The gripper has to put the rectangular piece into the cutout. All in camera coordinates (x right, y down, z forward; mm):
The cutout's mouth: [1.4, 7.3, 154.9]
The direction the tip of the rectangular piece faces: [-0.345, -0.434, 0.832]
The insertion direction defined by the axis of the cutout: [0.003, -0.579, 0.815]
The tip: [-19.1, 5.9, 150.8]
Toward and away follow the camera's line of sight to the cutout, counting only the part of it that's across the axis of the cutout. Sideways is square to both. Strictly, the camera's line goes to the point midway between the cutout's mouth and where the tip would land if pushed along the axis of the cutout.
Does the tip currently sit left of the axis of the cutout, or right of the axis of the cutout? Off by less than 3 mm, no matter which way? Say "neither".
left
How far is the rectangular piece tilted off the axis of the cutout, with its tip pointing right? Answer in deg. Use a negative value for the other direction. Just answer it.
-19
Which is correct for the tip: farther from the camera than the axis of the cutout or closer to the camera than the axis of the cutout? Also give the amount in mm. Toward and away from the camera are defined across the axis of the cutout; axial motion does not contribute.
closer, 2 mm
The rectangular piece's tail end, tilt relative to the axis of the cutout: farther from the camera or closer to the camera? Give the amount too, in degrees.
closer, 10°
